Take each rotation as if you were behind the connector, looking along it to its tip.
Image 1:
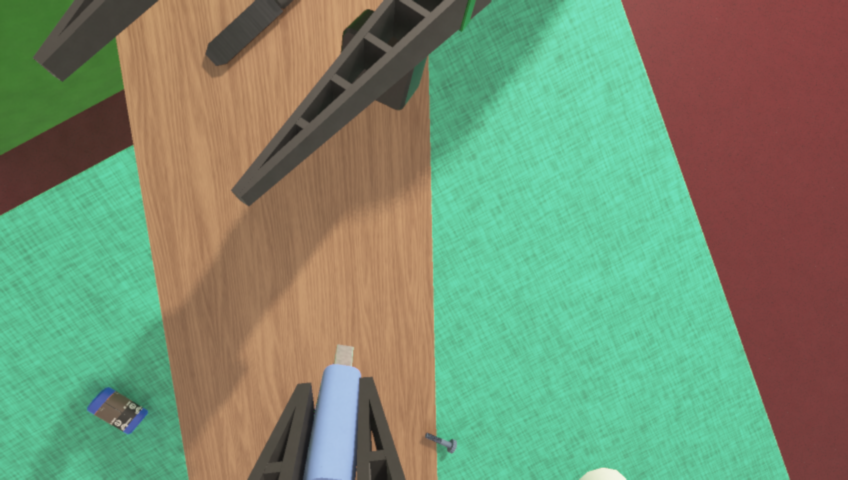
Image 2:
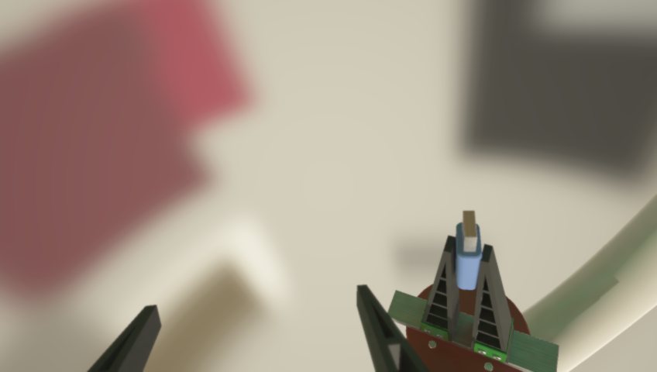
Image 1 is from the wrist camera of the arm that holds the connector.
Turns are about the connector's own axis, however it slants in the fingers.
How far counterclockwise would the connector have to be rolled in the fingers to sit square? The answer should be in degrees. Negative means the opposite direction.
16
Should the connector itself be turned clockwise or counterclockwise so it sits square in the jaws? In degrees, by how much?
counterclockwise, 16 degrees
